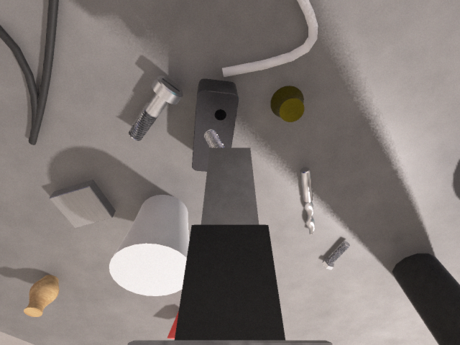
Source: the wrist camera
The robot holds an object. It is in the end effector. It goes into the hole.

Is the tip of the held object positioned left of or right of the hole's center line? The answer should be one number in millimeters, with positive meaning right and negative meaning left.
-7.0

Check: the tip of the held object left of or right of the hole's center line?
Left

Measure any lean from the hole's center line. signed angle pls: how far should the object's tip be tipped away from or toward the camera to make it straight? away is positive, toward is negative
+6°

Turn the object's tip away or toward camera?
away
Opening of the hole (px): (220, 114)
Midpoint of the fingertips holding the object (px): (230, 167)
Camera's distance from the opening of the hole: 21.4 cm
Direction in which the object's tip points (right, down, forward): [-0.34, -0.62, 0.71]
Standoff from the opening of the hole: 35.6 mm
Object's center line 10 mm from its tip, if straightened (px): (209, 142)
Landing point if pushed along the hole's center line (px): (210, 112)
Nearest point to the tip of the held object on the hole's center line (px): (221, 136)
